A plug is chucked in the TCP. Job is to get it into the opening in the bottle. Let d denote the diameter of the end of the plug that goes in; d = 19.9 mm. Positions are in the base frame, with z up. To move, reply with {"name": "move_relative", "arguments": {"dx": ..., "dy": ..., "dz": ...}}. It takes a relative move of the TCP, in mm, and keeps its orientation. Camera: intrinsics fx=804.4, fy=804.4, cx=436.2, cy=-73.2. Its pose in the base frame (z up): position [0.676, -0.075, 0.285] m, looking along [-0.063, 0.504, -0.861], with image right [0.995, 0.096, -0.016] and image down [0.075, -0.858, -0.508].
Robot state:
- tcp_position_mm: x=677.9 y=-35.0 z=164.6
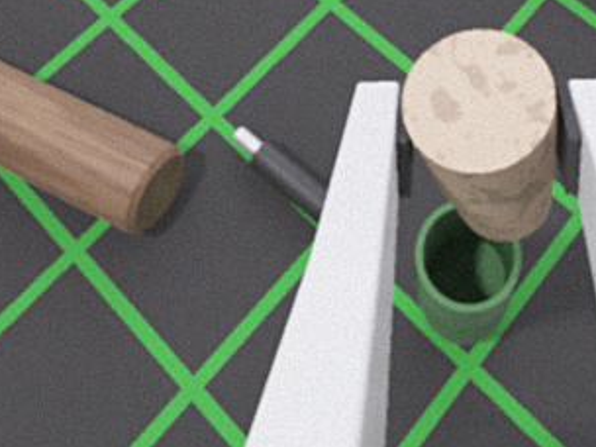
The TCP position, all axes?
x=677.9 y=-35.0 z=164.6
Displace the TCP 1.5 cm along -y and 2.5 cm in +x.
{"name": "move_relative", "arguments": {"dx": 25.0, "dy": -15.0, "dz": 0.0}}
